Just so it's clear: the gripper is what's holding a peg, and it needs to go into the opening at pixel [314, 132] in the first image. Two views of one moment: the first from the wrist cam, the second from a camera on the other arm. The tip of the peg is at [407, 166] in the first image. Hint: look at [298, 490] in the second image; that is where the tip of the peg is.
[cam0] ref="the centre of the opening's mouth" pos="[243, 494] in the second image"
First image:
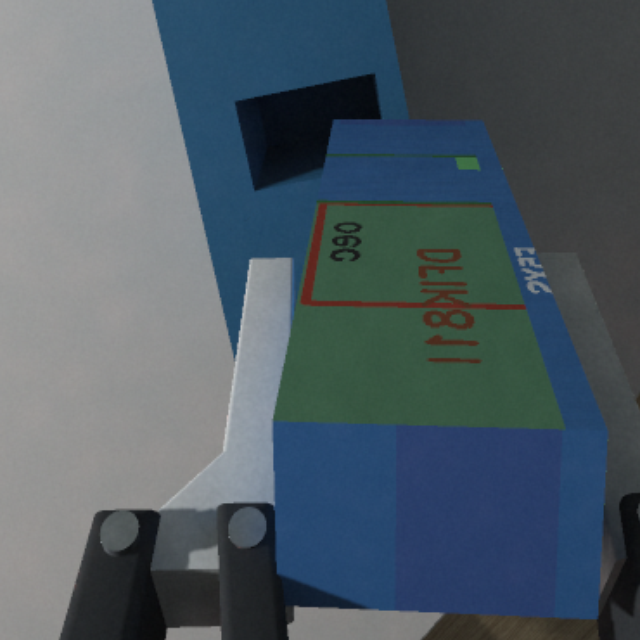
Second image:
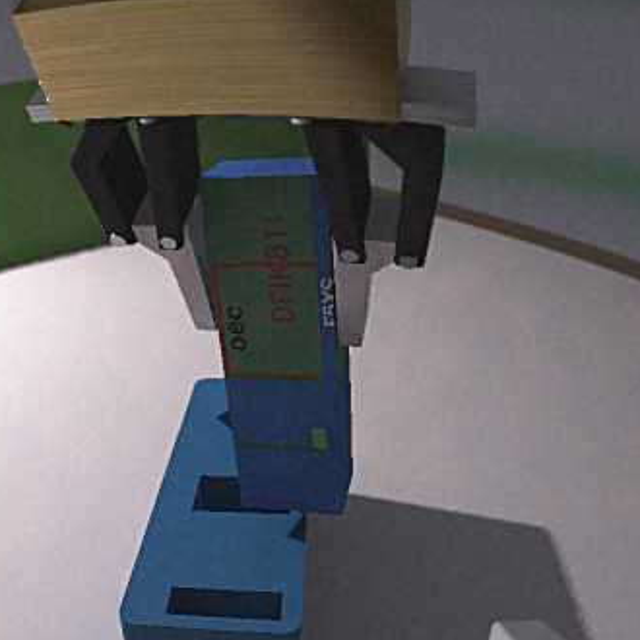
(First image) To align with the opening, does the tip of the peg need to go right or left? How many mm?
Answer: Left, 23 mm

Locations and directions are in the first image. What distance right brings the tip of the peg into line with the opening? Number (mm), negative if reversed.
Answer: -23

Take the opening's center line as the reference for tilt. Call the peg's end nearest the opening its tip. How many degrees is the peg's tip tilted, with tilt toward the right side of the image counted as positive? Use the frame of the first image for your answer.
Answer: 3.6°

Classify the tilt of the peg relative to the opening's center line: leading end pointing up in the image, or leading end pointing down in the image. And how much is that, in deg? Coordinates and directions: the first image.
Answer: Up, 4.2°

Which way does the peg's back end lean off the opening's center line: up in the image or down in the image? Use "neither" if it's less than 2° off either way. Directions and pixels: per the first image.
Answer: Down

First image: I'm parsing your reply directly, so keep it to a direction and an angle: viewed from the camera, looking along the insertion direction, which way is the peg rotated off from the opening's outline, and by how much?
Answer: clockwise 11.0°

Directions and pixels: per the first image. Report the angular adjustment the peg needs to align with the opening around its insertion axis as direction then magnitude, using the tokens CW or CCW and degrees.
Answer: CCW 11.0

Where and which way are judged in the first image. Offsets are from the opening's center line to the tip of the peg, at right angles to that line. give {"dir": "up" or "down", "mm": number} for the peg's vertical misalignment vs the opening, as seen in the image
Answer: {"dir": "down", "mm": 6}

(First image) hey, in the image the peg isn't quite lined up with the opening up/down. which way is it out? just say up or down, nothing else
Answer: down
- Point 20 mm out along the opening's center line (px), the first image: [312, 152]
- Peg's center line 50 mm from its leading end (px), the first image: [414, 256]
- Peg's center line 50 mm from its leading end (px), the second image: [288, 367]
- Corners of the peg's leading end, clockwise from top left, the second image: [259, 467], [352, 475], [341, 515], [241, 505]
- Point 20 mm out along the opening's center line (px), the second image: [241, 449]
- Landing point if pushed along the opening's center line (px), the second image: [297, 512]
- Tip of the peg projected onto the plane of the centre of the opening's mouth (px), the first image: [403, 155]

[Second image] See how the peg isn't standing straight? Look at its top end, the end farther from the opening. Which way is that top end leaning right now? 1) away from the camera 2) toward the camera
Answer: 2

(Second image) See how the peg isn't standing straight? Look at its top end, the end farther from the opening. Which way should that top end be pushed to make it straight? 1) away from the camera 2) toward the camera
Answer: 1

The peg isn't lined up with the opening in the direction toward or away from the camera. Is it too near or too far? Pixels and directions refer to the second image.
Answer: Too near

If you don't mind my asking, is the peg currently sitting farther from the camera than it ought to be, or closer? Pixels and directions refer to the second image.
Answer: closer
